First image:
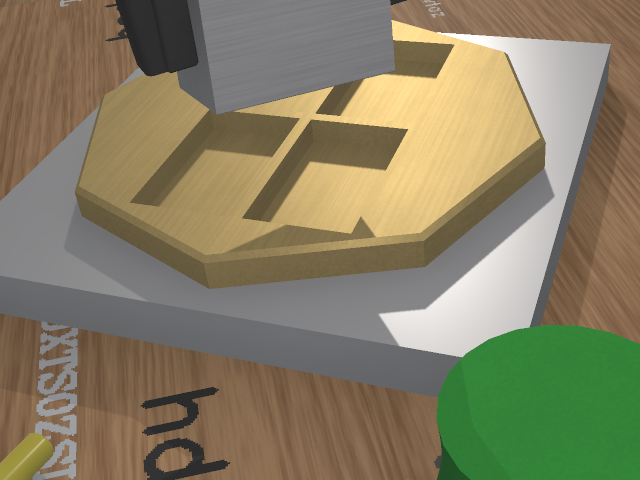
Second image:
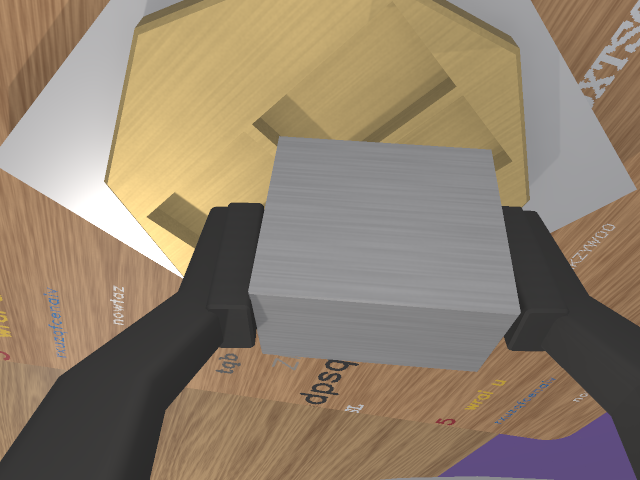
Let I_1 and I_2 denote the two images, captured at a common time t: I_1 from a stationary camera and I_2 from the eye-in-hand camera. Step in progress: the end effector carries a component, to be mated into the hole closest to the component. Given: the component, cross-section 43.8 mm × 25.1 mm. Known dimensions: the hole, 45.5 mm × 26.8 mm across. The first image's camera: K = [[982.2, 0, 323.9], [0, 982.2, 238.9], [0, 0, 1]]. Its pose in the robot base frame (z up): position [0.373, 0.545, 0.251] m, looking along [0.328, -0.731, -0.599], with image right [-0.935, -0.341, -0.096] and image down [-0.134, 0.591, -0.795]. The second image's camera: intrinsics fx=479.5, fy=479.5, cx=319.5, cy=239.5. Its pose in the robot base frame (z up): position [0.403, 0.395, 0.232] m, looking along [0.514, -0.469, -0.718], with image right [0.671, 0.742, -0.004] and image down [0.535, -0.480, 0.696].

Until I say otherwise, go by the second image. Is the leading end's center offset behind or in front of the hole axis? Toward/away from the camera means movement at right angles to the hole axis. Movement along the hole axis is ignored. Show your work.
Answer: The second image: leading end at (377, 183), hole at (351, 106)
The first image: leading end at (286, 80), hole at (329, 171)
Let g be the gap along the axis, d the offset away from the second image's camera, and s the offset to the right in the second image
s ≈ 4.4 mm
In the second image it looks 17.6 mm out along the axis: 0.48 g + 0.88 d - 0.03 s = 17.6
In the first image it looks 22.1 mm out along the axis: 0.84 g + 0.45 d - 0.3 s = 22.1
Solving: g = 24.1 mm, d = 7.0 mm
Final answer: behind
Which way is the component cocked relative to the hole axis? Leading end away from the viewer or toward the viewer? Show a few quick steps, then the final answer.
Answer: If it were straight, the component would be seen about 38° from end-on
It's seen about 47° from end-on
Its rear end leans 47 - 38 = 9° away from the viewer, so its leading end points toward the viewer
Final answer: toward
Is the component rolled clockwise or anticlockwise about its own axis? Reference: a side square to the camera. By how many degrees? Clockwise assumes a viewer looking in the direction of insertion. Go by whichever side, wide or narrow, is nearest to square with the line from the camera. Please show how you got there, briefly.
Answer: Across its leading end, its midline runs from (282, 177) to (474, 189)
Square to the camera, that would run from (283, 182) to (476, 183)
So it's rolled about 5° clockwise
Final answer: 5 degrees clockwise
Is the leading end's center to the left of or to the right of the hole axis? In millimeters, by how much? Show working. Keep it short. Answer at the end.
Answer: Leading end at (377, 183), hole at (351, 106)
Gap along the axis ≈ 24.0 mm
Pushed straight in, it lands at (370, 127)
Its miss has a component of 16.9 px to the right
Scale that way ≈ 3.87 px/mm
Offset = 16.9 / 3.87 = 4.4 mm
Final answer: 4.4 mm right
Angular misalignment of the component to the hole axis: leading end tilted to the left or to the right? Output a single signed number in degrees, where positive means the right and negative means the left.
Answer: +6
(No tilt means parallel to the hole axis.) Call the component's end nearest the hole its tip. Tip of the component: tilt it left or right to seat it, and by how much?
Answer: Left by 6°
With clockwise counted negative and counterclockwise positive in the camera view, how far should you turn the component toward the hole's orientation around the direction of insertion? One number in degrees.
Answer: +43°
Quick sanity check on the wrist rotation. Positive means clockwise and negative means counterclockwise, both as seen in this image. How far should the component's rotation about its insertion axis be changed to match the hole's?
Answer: -43°
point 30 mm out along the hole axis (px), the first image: (316, 60)
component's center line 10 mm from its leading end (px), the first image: (281, 37)
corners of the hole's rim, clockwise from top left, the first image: (310, 119), (408, 129), (351, 233), (241, 218)
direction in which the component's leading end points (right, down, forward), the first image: [0.10, 0.89, 0.44]
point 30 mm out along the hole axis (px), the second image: (357, 176)
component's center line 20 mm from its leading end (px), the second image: (376, 255)
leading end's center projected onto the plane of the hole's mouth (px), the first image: (297, 167)
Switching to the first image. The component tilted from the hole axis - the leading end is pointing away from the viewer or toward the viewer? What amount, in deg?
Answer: 11 degrees toward
